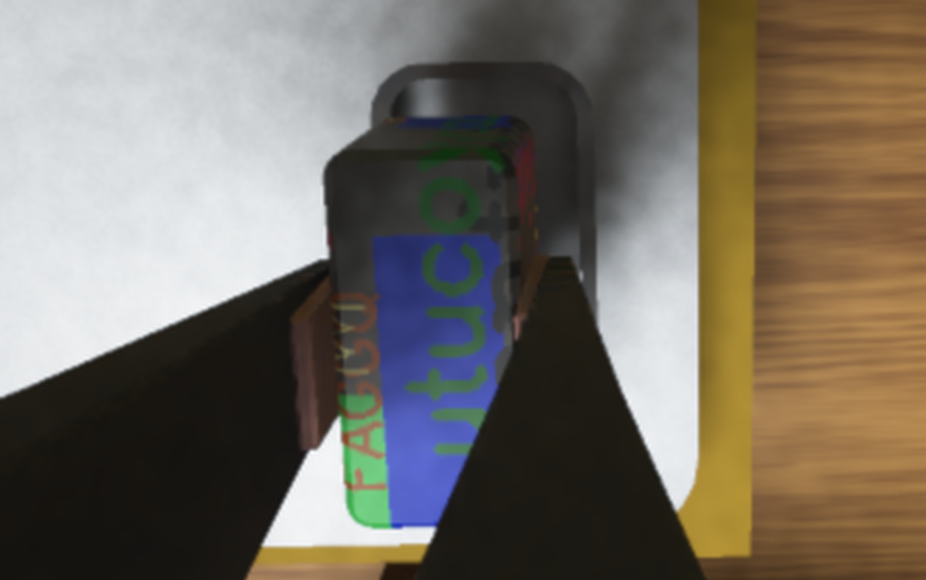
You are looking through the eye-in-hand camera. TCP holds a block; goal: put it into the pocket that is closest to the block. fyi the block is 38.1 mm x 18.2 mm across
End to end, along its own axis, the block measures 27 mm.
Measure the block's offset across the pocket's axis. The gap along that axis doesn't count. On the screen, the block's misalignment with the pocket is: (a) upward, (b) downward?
(b) downward
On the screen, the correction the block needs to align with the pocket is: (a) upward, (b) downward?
(a) upward
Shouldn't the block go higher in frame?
Yes
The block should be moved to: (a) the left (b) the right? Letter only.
b
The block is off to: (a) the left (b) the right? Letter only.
a
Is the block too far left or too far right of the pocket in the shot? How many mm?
Left, 3 mm
